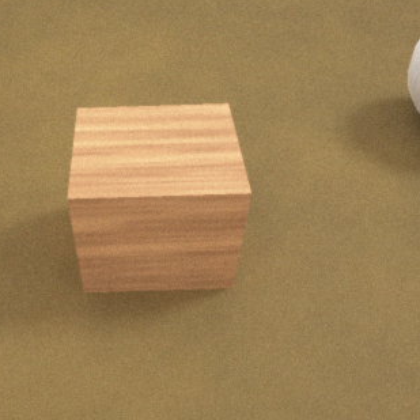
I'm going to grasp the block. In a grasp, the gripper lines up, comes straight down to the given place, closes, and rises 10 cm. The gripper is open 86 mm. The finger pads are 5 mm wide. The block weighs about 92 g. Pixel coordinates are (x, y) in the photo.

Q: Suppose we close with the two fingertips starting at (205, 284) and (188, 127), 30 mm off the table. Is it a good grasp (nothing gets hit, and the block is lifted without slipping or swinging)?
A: Yes.
